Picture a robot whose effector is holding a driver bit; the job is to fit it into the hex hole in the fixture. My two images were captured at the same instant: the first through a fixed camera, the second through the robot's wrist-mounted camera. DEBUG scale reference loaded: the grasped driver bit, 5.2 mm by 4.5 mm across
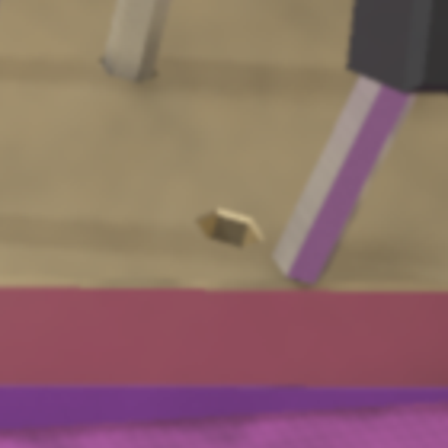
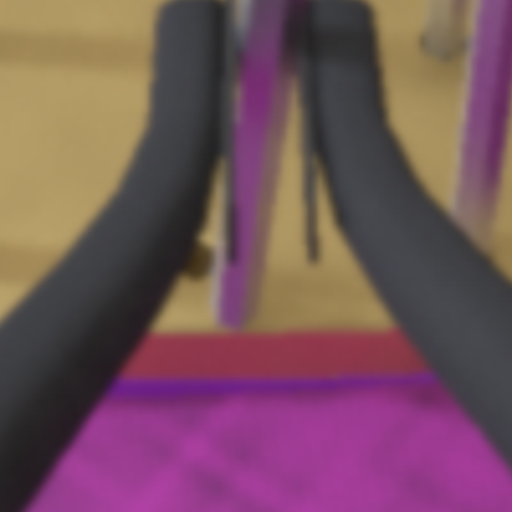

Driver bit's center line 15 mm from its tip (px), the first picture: [360, 142]
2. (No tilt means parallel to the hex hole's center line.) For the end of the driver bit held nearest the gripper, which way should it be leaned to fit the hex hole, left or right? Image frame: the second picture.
left
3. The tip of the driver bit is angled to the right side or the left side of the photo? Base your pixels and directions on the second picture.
It is angled to the left side.
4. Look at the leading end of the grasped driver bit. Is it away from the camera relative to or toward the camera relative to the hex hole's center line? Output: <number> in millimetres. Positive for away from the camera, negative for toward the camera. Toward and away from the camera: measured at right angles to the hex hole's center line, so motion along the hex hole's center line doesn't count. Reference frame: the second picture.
-7.3
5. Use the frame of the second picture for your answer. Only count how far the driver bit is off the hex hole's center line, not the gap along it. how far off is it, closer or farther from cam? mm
closer, 7.3 mm
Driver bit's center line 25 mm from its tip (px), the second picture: [245, 218]
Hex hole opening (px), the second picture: [196, 258]
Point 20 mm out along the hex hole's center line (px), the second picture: [188, 152]
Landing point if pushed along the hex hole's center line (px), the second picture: [234, 312]
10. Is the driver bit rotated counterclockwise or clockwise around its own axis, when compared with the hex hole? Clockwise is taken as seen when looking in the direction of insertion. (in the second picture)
Counterclockwise
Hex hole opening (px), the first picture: [229, 228]
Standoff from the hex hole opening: 0.6 mm
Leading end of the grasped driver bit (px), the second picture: [234, 310]
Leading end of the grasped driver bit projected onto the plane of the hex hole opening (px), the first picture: [296, 271]
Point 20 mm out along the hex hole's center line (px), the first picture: [279, 39]
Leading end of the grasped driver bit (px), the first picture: [298, 266]
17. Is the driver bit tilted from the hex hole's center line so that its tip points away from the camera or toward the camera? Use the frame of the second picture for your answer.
Away
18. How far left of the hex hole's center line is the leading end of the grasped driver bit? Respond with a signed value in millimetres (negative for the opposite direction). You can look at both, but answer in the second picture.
-3.6
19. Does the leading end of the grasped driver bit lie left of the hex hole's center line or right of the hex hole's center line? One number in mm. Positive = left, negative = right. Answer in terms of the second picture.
-3.6
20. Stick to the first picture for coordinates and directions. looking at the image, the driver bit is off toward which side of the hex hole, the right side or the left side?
the right side
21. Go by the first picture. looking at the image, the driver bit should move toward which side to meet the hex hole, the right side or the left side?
the left side
